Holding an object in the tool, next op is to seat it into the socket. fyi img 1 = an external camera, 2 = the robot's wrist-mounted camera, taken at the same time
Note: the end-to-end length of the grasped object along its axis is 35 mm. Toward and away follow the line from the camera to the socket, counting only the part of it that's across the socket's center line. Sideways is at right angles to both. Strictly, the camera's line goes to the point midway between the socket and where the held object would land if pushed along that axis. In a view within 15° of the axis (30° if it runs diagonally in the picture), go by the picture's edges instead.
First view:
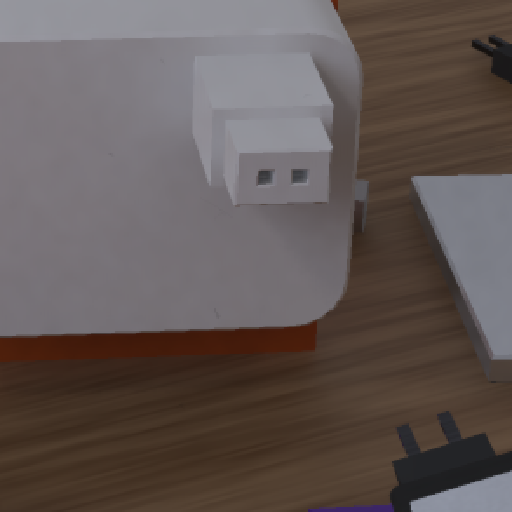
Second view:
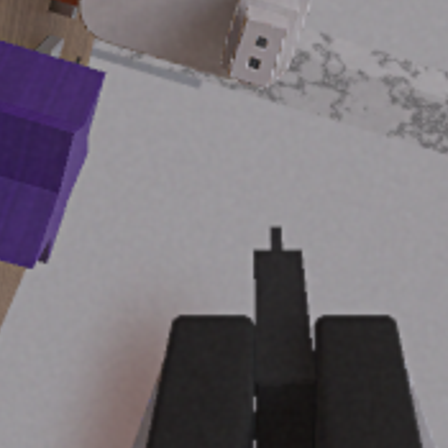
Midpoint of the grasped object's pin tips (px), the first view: [424, 424]
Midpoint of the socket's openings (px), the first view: [283, 177]
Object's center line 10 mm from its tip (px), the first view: [444, 468]
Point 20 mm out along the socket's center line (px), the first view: [308, 242]
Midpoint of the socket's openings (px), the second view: [257, 53]
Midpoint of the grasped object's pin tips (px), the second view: [275, 248]
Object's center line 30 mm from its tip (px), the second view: [283, 393]
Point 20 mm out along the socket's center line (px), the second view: [254, 83]
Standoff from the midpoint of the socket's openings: 76.2 mm
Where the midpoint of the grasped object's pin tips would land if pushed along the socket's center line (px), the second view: [279, 74]
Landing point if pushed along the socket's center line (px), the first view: [306, 141]
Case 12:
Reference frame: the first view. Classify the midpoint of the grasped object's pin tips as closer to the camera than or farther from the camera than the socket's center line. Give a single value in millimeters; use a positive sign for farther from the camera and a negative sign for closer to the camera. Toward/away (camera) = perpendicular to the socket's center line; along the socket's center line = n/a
-4.3
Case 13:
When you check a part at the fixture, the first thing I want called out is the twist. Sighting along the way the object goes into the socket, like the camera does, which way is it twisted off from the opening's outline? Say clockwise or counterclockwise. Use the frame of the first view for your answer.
counterclockwise
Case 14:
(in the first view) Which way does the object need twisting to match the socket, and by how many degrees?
Clockwise, 18°
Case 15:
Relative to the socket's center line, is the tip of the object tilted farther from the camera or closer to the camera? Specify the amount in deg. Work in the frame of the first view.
Farther, 2°
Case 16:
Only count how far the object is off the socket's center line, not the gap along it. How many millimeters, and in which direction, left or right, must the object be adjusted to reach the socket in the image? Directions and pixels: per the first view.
5.1 mm, left
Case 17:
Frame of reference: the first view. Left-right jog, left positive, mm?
5.1 mm
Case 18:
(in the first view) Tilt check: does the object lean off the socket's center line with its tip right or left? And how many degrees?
Left, 1°
